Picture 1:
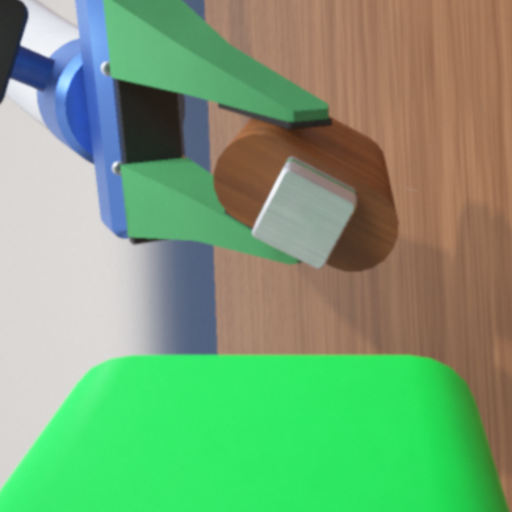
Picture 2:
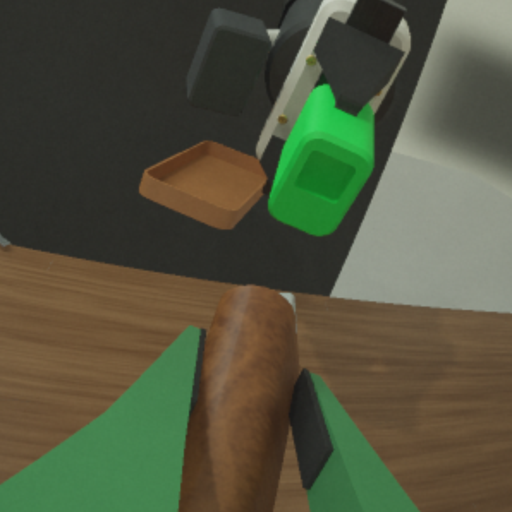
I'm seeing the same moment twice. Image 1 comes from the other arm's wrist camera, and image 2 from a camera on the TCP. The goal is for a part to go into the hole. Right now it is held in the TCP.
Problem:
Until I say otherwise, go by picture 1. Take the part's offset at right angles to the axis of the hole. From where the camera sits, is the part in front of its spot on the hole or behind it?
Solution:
in front
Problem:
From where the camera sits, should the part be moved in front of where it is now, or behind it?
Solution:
behind
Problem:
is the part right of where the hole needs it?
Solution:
yes
